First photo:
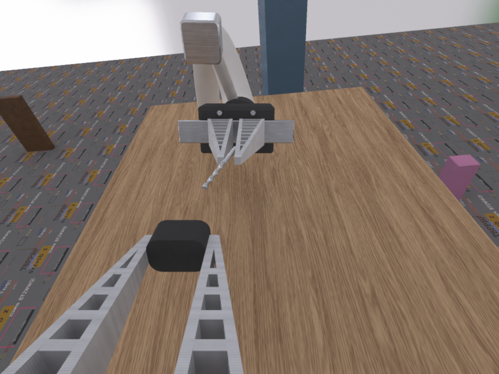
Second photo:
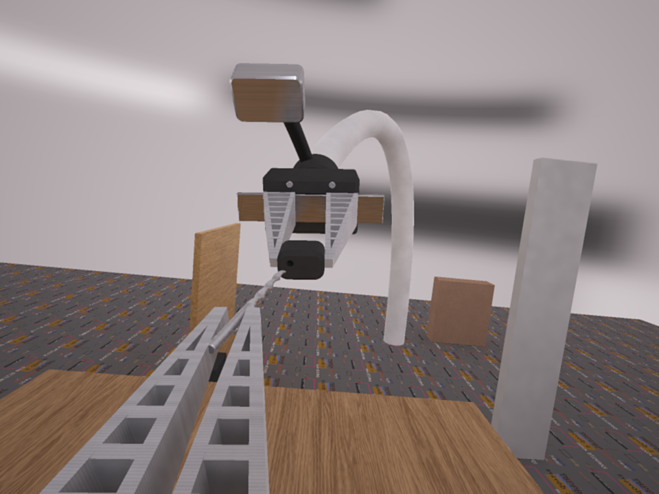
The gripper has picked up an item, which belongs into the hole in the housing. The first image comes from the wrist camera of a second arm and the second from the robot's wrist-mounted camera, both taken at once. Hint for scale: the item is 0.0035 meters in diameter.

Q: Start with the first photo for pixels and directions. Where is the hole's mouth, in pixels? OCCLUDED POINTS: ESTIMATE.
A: [196, 228]
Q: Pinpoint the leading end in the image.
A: [204, 187]
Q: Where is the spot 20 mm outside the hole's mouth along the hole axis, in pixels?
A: [202, 206]
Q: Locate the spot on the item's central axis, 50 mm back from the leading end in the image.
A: [231, 153]
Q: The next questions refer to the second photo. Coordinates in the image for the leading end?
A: [282, 271]
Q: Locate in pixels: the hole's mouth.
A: [289, 263]
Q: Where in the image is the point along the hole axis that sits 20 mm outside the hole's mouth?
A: [285, 281]
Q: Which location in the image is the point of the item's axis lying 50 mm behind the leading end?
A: [226, 331]
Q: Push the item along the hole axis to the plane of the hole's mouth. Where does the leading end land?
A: [288, 249]
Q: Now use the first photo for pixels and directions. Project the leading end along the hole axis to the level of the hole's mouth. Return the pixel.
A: [196, 214]
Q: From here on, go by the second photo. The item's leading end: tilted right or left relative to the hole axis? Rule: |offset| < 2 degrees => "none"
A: Right
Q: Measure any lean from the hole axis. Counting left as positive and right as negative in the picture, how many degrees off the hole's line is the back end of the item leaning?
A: 14°
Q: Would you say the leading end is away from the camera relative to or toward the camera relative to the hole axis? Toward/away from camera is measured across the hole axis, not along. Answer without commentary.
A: Toward
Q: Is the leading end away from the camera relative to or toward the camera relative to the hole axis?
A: Toward
